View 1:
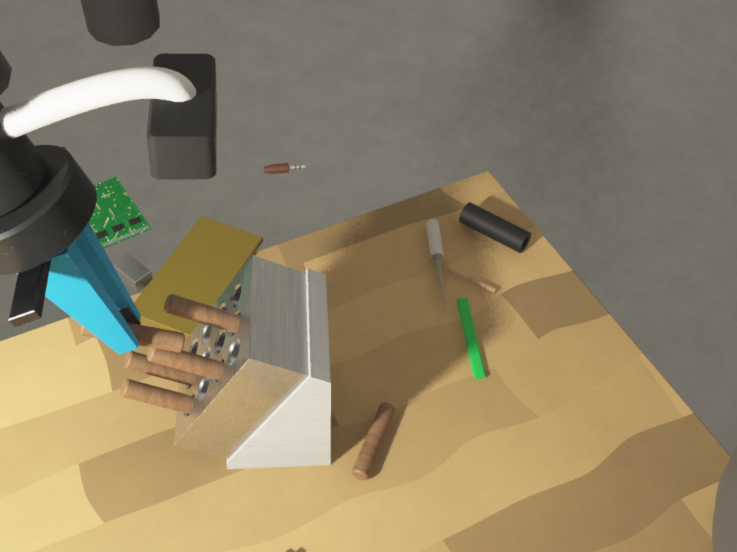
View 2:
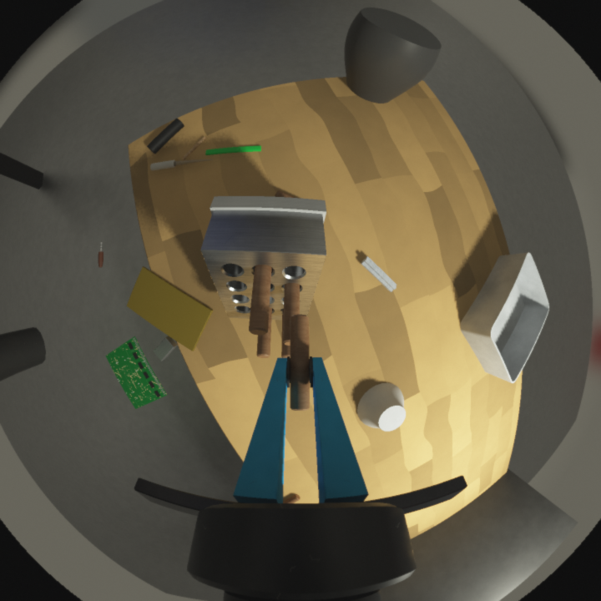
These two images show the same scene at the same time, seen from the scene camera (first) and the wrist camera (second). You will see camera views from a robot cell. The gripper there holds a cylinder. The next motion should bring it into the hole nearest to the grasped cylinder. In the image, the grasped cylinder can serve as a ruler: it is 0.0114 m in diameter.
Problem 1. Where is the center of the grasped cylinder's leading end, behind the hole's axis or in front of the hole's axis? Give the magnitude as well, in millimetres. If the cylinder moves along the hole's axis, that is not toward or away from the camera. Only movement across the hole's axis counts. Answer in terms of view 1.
1.6 mm in front
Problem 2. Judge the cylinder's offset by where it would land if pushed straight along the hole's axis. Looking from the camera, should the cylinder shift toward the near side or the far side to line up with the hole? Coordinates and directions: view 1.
Far side
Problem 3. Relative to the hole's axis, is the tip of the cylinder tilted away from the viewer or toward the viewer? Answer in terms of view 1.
toward
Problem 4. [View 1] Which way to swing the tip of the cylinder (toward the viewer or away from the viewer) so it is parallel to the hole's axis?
away
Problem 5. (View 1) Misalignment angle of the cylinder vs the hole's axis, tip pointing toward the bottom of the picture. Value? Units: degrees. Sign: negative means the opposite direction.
-6
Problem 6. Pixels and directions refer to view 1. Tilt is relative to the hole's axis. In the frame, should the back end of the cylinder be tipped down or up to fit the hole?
up
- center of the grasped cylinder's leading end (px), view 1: (182, 342)
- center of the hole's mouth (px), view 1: (233, 351)
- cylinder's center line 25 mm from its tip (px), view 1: (138, 334)
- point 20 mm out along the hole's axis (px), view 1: (201, 342)
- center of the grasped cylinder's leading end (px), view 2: (299, 316)
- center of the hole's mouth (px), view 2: (294, 272)
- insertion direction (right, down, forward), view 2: [-0.01, -0.89, 0.46]
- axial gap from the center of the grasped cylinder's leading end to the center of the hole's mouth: 31.0 mm
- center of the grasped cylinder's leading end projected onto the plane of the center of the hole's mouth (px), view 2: (299, 273)
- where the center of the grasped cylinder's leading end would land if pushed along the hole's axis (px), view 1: (233, 357)
